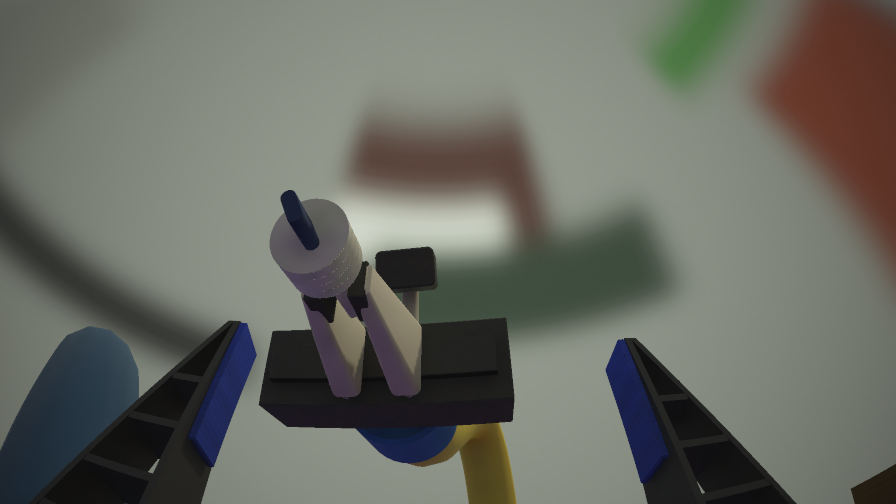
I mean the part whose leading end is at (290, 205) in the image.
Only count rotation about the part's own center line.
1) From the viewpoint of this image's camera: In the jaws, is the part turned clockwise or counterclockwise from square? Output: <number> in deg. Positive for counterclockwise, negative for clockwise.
+26
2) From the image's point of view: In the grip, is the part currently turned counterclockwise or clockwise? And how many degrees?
counterclockwise, 26 degrees
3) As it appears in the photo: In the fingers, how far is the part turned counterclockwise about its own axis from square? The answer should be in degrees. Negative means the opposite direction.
+26
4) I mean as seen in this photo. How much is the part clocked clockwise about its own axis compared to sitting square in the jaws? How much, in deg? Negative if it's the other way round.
-26
